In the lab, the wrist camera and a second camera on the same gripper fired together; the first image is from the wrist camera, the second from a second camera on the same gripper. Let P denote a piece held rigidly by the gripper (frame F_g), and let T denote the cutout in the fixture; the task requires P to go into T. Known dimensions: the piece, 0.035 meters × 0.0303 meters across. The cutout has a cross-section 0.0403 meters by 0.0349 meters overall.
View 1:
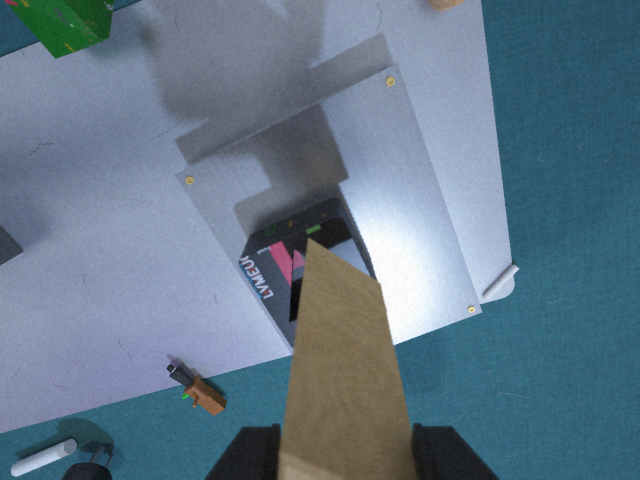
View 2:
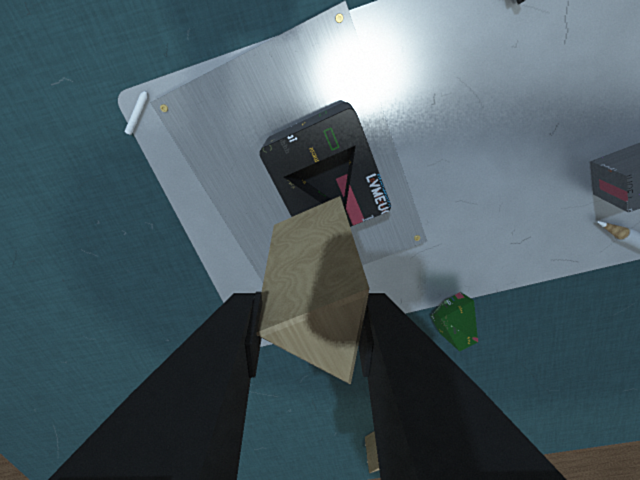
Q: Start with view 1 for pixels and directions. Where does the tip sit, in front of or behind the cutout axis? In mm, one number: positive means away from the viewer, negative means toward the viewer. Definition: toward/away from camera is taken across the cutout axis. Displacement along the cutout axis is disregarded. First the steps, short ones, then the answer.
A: View 1: tip at (330, 277), cutout at (315, 289)
View 2: tip at (315, 227), cutout at (327, 181)
Let g be the gap along the axis, d the offset away from view 1's camera, and s the offset to the right in view 1
s ≈ 6.6 mm
In view 1 it looks -4.7 mm out along the axis: 0.54 g + 0.84 d - 0.03 s = -4.7
In view 2 it looks 21.8 mm out along the axis: 0.32 g - 0.95 d - 0.06 s = 21.8
Solving: g = 18.4 mm, d = -17.2 mm
Answer: -17.2

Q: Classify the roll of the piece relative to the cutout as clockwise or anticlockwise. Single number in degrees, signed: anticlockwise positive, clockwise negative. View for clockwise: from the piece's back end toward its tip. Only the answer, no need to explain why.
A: 0

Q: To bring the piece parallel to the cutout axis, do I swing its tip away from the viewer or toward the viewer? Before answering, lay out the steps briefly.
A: Tip at (330, 277)
50 mm back along its center line: (329, 378)
If it were straight, that would be at (337, 370)
The difference has a component of 7.4 px away from the viewer
At about 2.75 px/mm, that's 7.4 / 2.75 = 2.7 mm
Its back end leans asin(2.7 / 50) = 3° that way, so its tip points toward the viewer
Answer: Away

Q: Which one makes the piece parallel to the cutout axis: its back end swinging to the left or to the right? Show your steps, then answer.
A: Tip at (330, 277)
50 mm back along its center line: (329, 378)
If it were straight, that would be at (337, 370)
The difference has a component of 8.1 px to the left
At about 3.65 px/mm, that's 8.1 / 3.65 = 2.2 mm
Its back end leans asin(2.2 / 50) = 3° that way, so its tip points to the right
Answer: Right
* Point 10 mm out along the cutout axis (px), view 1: (315, 301)
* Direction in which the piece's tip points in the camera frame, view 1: [0.02, -0.46, 0.89]
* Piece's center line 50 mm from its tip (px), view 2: (319, 279)
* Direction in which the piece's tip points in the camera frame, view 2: [-0.05, -0.42, 0.91]
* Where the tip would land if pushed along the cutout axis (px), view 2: (315, 212)
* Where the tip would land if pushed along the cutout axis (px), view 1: (329, 255)
